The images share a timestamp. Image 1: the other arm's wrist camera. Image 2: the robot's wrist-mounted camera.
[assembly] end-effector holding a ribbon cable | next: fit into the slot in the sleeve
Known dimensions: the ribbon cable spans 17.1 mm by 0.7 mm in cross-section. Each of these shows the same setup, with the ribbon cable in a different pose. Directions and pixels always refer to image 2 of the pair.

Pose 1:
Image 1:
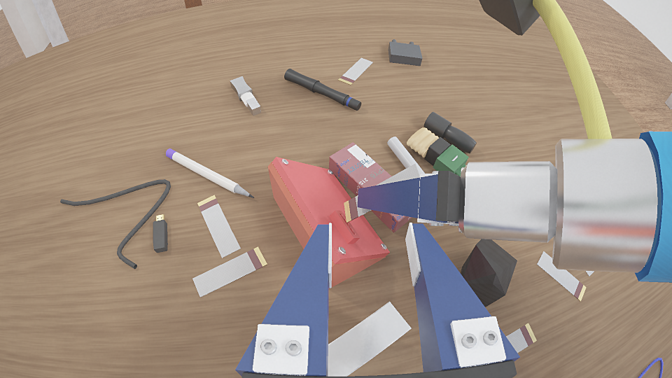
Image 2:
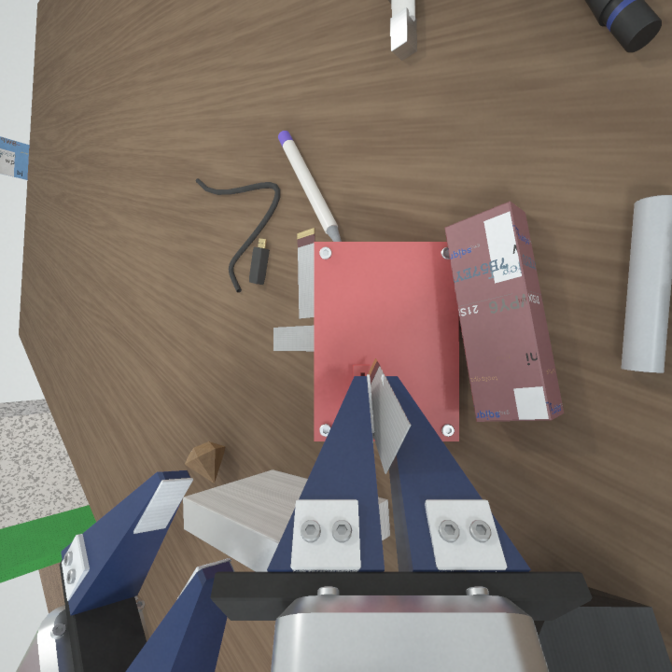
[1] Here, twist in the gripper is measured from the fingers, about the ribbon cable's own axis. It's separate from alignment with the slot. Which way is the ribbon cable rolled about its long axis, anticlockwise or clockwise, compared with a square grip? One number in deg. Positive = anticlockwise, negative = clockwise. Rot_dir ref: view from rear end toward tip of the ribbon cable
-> -22.7
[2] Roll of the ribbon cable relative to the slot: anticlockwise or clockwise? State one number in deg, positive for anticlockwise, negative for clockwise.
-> -22.1
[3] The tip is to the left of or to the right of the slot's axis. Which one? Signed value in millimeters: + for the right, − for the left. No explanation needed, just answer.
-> 2.1
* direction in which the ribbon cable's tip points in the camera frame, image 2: [-0.06, -0.26, 0.96]

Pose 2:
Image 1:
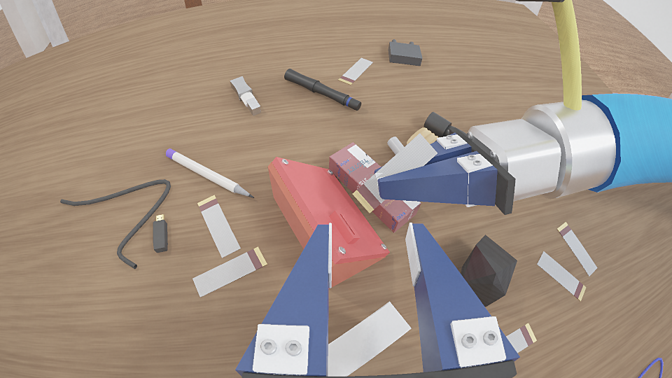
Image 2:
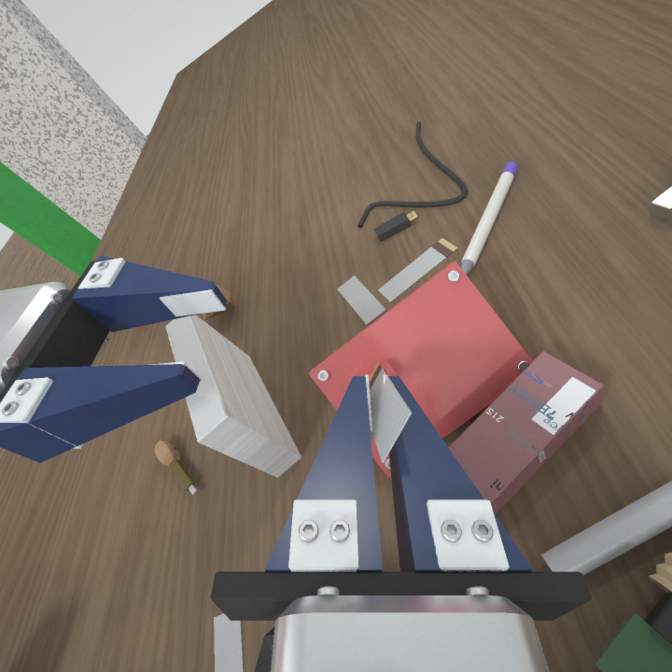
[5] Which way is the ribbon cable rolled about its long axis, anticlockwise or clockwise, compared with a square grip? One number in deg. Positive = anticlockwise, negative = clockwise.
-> -27.3
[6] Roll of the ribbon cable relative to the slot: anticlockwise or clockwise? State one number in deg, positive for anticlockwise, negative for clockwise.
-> 25.0
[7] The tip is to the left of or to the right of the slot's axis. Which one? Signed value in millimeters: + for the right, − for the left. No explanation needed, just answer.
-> -1.7
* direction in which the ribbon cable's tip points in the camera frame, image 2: [-0.05, -0.17, 0.98]

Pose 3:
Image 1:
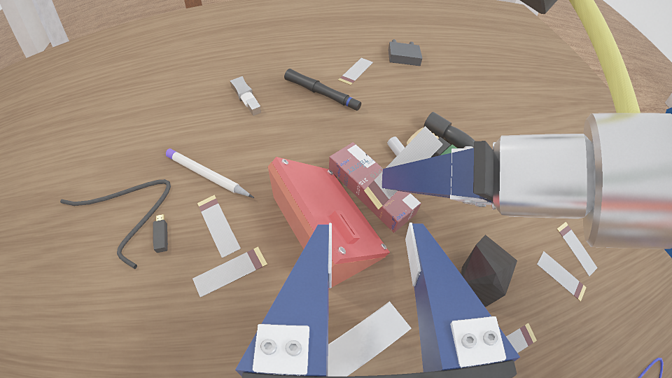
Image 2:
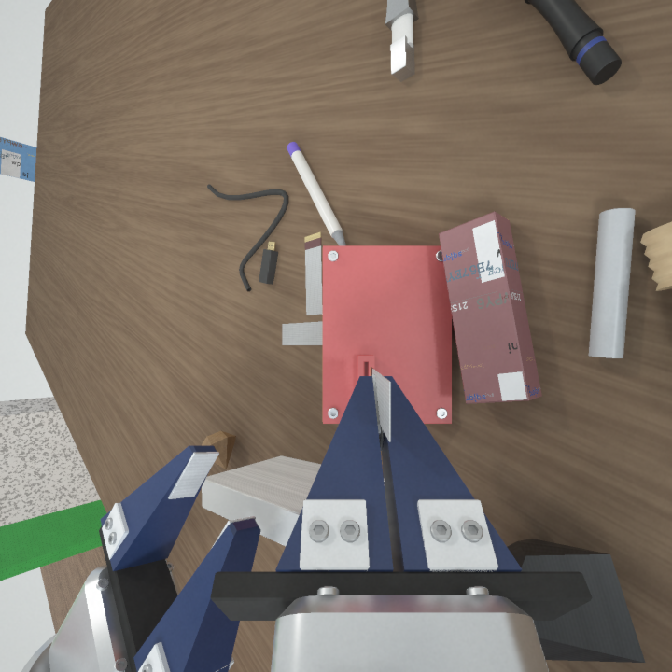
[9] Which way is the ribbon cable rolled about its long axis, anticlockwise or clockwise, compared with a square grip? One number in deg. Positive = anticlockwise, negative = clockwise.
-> 0.0
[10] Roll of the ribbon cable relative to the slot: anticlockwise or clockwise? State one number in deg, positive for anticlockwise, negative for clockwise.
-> 0.0
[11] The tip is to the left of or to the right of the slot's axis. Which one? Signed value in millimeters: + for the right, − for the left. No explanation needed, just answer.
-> 0.0
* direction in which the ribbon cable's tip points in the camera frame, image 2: [0.00, 0.01, 1.00]

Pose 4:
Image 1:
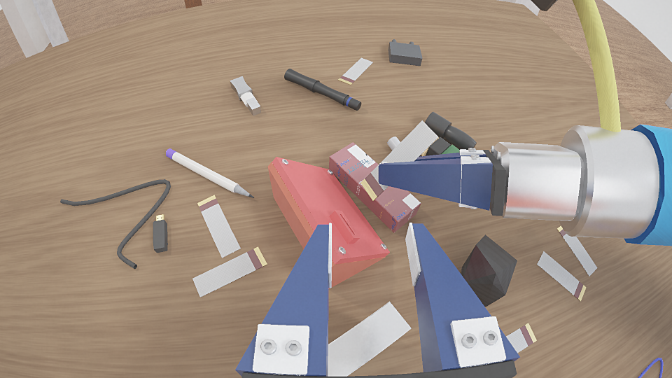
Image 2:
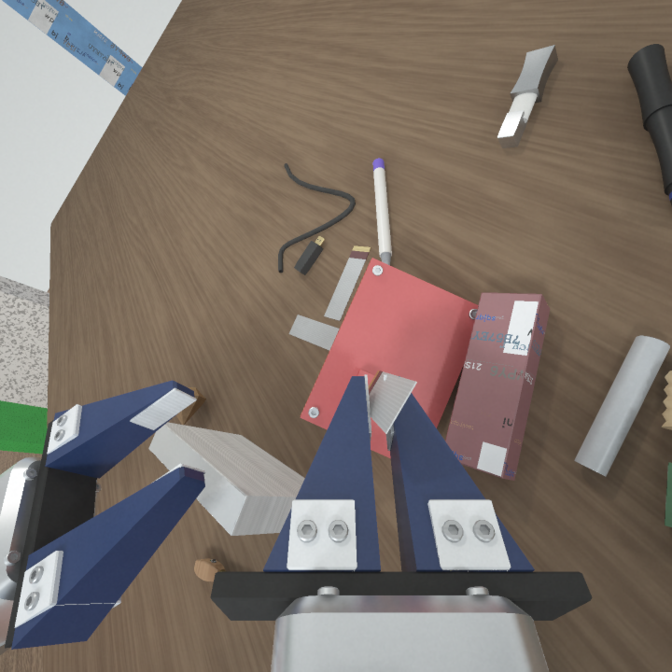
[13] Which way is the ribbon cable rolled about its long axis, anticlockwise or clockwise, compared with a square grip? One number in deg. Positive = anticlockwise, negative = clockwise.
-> -31.4
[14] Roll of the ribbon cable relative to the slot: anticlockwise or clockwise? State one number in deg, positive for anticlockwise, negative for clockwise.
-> -7.1
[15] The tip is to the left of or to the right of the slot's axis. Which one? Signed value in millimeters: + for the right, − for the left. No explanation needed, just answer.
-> 2.6
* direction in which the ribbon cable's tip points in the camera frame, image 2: [-0.07, 0.04, 1.00]

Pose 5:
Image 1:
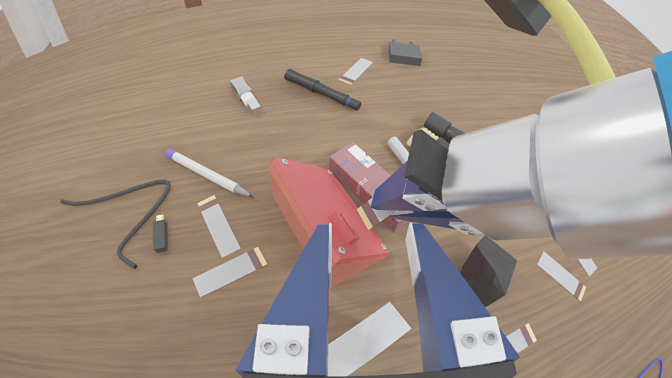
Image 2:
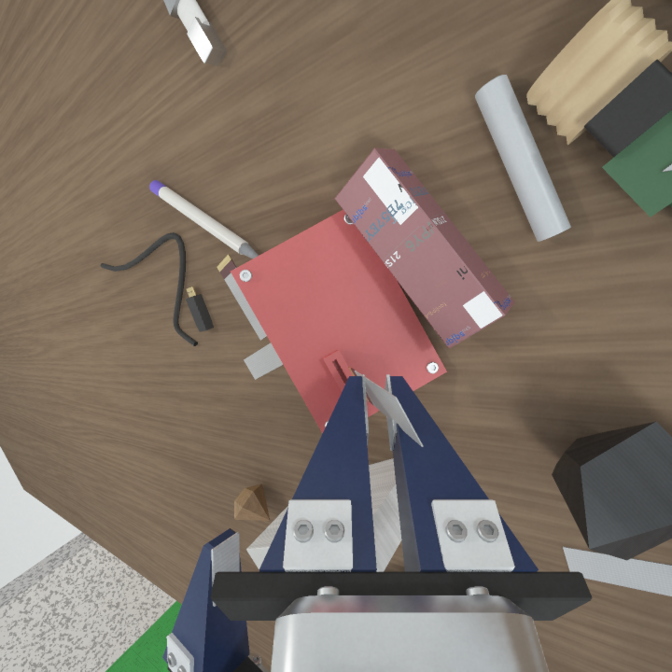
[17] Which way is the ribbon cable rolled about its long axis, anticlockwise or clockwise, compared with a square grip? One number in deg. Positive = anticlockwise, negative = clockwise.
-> 29.5
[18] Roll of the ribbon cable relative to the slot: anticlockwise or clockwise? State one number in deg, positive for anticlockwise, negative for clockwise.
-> 0.6
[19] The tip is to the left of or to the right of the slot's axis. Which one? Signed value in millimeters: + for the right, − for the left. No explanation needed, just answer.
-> 5.5
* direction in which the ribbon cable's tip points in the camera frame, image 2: [-0.19, -0.07, 0.98]

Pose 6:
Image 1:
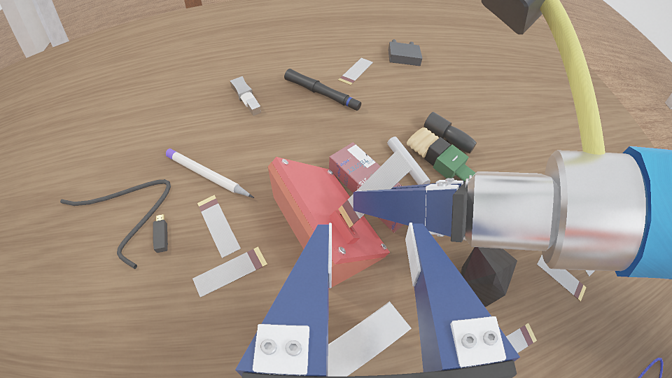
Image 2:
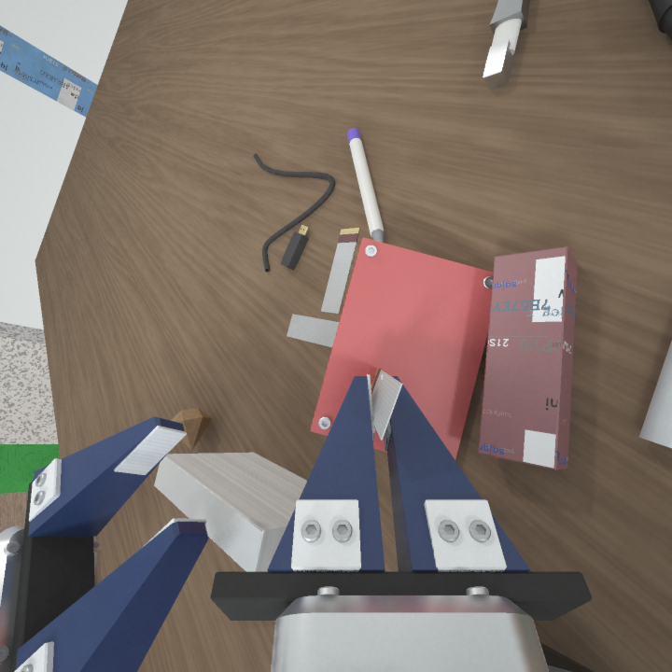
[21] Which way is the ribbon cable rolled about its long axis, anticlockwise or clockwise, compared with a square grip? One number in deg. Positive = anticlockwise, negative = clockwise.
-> -20.1
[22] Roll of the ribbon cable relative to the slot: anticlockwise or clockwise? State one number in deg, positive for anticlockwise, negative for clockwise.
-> -5.0
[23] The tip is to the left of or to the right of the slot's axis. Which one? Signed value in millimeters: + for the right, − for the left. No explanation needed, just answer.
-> 0.1
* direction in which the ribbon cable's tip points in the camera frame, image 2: [0.00, 0.01, 1.00]
